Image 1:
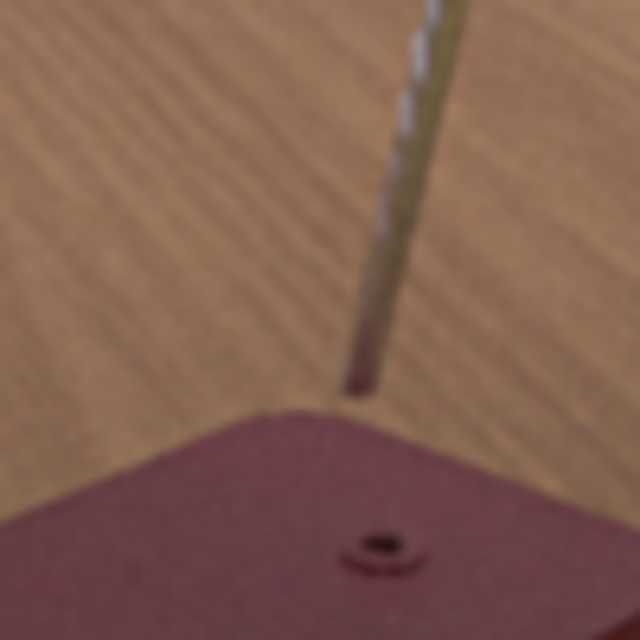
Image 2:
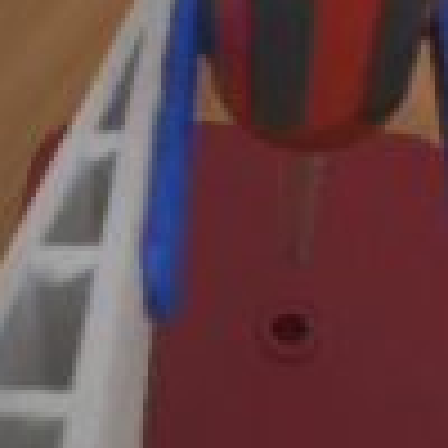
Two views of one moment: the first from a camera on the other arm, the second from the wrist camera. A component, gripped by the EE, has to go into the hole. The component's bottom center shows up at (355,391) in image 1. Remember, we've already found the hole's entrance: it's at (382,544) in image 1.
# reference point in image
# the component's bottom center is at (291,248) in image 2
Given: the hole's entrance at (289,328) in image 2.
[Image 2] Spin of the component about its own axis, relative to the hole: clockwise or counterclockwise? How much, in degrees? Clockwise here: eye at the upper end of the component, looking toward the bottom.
Can't tell exactly from this view: somewhere between 11 degrees clockwise and 24 degrees counterclockwise. A closer look or another angle would help.

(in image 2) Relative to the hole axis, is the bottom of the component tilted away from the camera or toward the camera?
away

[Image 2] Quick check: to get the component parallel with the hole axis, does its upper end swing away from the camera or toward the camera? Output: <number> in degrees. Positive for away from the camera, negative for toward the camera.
11

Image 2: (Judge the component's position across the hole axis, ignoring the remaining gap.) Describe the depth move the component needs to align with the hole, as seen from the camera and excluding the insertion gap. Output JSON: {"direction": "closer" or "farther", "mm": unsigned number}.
{"direction": "closer", "mm": 5.1}

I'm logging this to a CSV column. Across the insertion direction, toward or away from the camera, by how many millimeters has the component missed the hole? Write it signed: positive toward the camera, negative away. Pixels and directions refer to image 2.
-5.1

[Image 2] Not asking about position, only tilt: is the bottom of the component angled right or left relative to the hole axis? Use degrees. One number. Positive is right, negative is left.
-2

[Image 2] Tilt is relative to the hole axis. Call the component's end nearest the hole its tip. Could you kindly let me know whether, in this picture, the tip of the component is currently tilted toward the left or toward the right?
The tip is tilted toward the left.
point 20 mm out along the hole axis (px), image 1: (389,379)
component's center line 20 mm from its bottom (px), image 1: (392,234)
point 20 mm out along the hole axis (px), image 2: (287,271)
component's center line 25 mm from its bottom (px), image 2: (297,194)
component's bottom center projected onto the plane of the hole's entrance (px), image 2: (292,298)
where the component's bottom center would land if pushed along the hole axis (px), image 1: (349,529)

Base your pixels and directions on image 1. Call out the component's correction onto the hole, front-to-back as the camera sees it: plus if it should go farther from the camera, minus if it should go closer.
-3.3 mm

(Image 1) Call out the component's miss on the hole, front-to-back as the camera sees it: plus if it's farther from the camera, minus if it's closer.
+3.3 mm
